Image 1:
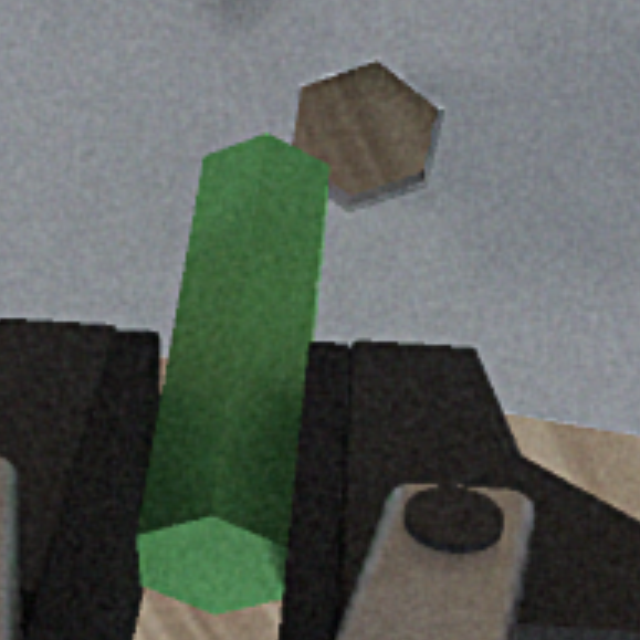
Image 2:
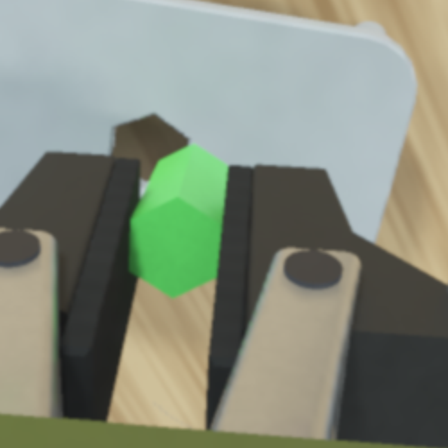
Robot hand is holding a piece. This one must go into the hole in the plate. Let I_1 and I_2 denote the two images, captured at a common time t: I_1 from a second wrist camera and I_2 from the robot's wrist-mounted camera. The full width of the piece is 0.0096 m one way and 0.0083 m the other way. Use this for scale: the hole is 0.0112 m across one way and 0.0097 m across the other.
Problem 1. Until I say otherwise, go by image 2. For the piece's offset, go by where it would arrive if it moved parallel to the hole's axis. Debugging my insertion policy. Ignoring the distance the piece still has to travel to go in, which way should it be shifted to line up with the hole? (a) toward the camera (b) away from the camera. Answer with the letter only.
b

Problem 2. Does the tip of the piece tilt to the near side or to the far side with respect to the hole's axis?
far side

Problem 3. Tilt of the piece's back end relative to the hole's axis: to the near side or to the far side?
near side

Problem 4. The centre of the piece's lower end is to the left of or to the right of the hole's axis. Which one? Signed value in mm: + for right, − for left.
6

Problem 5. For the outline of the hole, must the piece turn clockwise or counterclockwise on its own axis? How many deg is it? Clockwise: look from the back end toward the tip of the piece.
clockwise, 7 deg

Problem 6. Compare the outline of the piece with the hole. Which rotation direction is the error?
Counterclockwise

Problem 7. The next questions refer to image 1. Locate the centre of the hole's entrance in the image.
(363, 136)

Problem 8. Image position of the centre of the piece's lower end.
(266, 187)

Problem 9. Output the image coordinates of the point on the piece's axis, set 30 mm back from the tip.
(214, 559)

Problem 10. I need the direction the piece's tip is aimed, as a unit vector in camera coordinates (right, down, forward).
[0.11, -0.74, 0.66]

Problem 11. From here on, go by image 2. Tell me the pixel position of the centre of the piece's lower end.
(192, 182)

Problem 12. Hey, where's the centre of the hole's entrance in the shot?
(148, 153)

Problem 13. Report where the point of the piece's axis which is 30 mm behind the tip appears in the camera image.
(175, 246)

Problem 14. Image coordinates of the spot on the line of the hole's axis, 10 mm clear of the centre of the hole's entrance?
(139, 193)

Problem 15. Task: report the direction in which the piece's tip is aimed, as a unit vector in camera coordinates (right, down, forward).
[0.06, -0.18, 0.98]

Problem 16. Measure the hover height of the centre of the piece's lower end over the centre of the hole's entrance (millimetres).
8 mm

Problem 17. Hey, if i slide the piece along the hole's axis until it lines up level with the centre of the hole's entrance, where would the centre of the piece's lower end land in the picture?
(197, 151)

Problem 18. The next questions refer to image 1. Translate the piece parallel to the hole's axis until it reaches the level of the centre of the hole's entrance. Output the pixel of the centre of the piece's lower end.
(274, 141)

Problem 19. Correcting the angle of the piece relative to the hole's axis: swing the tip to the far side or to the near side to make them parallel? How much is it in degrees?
far side, 19 deg

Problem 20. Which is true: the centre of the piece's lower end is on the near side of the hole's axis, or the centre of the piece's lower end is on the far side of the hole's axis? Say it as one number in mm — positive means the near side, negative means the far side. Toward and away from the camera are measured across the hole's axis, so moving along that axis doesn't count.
-1

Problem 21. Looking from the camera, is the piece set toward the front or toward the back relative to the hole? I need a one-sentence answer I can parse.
It is set toward the back.
